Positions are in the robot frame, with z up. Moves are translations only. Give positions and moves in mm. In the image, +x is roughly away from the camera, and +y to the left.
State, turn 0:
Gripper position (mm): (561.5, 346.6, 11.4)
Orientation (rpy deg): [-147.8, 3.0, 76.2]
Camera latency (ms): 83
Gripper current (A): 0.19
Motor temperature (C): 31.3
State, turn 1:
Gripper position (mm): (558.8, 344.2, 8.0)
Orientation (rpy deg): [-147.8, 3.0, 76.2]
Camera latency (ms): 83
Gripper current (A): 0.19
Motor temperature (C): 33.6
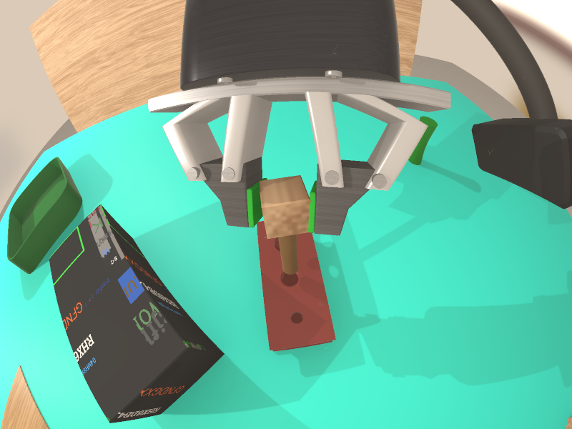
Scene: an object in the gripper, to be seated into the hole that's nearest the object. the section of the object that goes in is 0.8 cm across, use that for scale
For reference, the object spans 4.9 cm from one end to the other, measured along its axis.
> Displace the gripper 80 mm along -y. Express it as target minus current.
(0.0, -80.0, 0.0)
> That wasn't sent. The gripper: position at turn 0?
(561.5, 346.6, 11.4)
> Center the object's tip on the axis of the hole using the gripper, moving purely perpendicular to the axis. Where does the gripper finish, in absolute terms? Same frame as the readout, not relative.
(556.3, 344.8, 8.0)
